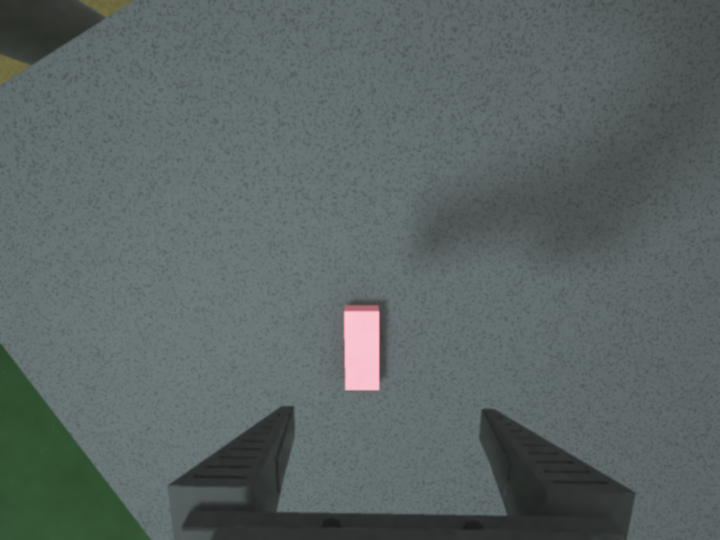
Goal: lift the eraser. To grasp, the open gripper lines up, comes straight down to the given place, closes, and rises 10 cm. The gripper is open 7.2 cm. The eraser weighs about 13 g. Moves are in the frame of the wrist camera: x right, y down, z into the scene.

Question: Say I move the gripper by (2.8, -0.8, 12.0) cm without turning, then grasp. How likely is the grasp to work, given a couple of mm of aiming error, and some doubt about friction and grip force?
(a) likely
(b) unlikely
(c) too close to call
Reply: b

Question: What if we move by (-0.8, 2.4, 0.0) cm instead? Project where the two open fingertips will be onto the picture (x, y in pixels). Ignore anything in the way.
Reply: (273, 482) and (458, 484)

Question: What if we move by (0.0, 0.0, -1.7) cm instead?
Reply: (286, 439) and (493, 442)

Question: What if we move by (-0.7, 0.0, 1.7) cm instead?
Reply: (285, 406) and (452, 408)

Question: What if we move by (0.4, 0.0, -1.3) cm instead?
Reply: (300, 435) and (503, 438)
